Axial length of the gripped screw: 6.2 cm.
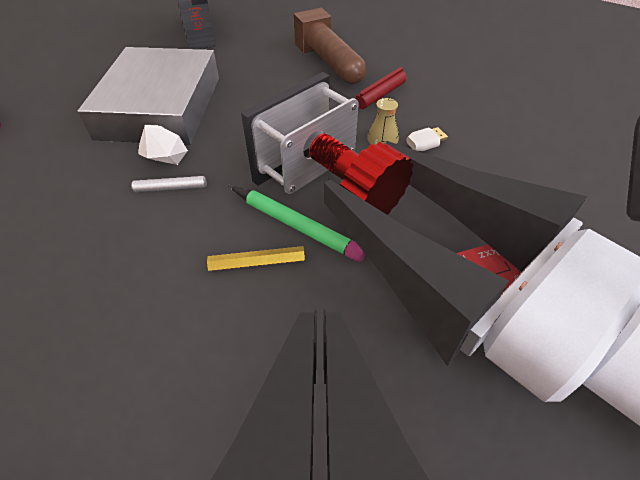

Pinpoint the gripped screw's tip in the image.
[319, 145]

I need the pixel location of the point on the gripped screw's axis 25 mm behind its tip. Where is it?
[345, 163]

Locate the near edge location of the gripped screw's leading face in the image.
[312, 141]

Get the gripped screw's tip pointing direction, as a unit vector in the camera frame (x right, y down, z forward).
[-0.69, -0.56, 0.46]

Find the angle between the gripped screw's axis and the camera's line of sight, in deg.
55

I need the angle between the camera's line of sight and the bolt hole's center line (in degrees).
54

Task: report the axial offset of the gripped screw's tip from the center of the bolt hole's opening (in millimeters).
3

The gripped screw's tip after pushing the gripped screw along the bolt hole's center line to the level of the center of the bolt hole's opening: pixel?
[315, 143]

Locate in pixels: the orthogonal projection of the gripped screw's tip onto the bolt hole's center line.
[317, 147]

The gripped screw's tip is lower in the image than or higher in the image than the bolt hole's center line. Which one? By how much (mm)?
1 mm higher

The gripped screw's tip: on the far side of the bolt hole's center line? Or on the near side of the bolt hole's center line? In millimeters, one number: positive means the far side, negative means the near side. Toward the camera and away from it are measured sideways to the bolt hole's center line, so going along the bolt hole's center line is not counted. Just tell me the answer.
0

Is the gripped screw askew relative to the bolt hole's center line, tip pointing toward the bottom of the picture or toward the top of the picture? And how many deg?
0°

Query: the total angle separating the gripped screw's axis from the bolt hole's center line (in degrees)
1

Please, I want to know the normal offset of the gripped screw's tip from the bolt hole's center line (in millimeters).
1
